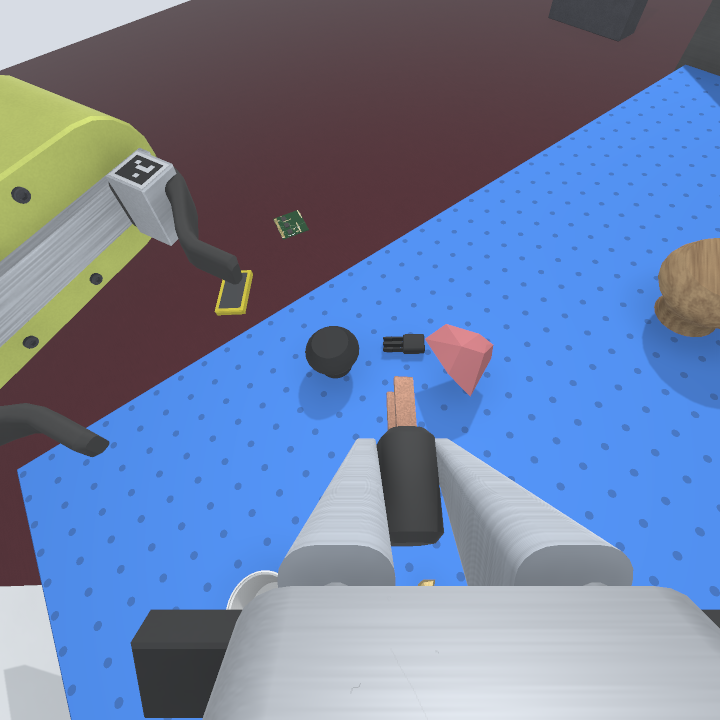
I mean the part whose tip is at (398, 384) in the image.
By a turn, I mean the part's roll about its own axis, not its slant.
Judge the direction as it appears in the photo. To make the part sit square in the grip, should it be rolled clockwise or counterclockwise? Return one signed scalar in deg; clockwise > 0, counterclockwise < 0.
-7

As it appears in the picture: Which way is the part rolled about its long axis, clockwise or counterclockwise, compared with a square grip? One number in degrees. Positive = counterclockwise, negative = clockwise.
-7

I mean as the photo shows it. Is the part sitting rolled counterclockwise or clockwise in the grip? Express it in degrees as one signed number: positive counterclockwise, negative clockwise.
-7
